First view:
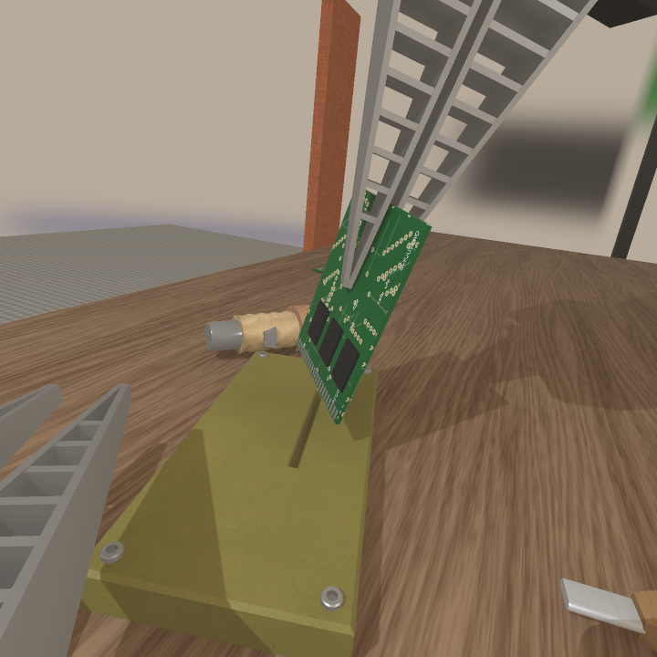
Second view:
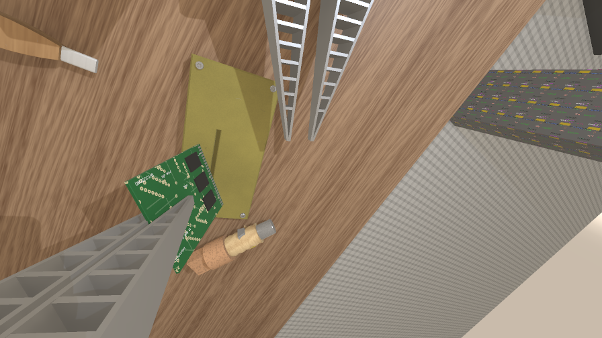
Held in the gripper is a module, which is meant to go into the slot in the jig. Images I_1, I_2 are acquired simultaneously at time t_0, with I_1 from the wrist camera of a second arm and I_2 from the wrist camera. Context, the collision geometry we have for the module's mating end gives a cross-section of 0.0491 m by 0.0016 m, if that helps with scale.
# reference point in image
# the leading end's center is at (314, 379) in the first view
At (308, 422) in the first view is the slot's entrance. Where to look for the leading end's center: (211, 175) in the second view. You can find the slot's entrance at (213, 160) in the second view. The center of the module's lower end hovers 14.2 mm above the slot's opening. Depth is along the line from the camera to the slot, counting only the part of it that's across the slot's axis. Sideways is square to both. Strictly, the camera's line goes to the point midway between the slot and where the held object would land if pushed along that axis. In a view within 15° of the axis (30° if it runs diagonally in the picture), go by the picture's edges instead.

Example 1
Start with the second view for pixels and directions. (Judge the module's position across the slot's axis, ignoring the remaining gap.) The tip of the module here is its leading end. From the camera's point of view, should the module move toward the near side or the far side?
Toward the near side.
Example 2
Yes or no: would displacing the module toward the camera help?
Yes
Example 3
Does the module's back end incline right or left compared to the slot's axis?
Left
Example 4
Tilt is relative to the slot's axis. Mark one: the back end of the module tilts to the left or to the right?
left
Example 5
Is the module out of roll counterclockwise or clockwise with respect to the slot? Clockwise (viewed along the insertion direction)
Counterclockwise
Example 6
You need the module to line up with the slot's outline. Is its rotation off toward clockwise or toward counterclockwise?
It's off toward counterclockwise.
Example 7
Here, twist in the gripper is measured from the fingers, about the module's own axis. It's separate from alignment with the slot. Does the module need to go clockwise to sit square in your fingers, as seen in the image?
Yes
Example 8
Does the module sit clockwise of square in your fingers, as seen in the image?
No
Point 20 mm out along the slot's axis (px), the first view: (313, 371)
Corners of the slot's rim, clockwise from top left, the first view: (317, 389), (323, 390), (297, 467), (288, 465)
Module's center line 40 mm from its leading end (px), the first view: (356, 278)
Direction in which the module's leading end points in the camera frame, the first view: [-0.35, 0.86, 0.37]
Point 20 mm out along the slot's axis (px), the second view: (211, 171)
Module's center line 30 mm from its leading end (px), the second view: (192, 194)
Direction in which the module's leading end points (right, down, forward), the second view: [-0.04, -0.34, 0.94]
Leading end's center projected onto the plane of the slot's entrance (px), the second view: (213, 167)
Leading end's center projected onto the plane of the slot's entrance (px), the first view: (311, 413)
